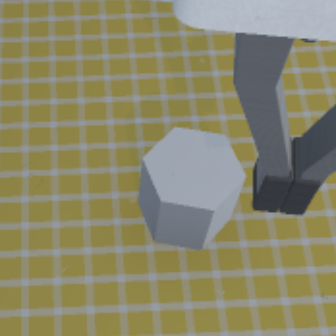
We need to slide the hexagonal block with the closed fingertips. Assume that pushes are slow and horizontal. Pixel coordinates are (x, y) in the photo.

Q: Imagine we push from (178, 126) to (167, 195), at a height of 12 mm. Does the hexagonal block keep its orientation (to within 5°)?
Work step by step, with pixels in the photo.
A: In the photo, it goes mostly down.
The center of mass is at (188, 190). Projected to the push's height, it's at (186, 198).
The push's line passes left of the center of mass.
Pushing down, left of the center of mass, turns it counterclockwise.
Answer: No
